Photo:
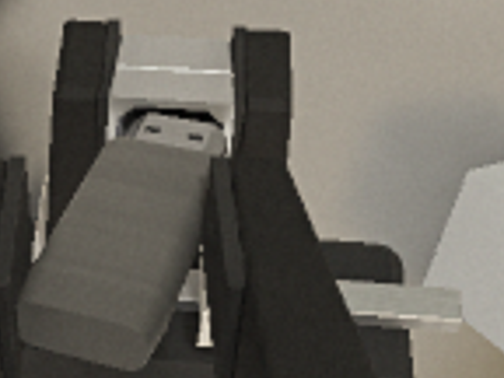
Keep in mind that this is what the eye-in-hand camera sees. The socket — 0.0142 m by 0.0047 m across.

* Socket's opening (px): (169, 127)
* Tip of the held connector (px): (181, 130)
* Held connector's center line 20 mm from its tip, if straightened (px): (177, 206)
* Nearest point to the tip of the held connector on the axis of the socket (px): (169, 134)
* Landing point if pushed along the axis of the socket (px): (181, 123)

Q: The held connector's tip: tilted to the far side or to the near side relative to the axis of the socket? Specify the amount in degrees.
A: 5° to the near side

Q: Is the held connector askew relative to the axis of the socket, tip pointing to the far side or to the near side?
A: Near side

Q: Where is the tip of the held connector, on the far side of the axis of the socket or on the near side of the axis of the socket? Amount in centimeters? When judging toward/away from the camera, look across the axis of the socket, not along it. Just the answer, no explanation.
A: 0.06 cm to the near side

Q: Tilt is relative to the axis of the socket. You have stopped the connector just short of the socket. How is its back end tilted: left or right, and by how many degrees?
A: Left, 14°
